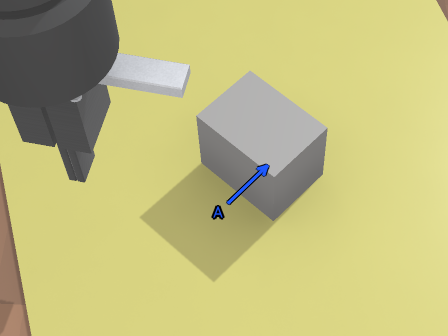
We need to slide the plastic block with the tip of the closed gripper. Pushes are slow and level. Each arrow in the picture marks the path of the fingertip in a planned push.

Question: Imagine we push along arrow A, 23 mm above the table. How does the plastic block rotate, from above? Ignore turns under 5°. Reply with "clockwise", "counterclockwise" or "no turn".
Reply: counterclockwise
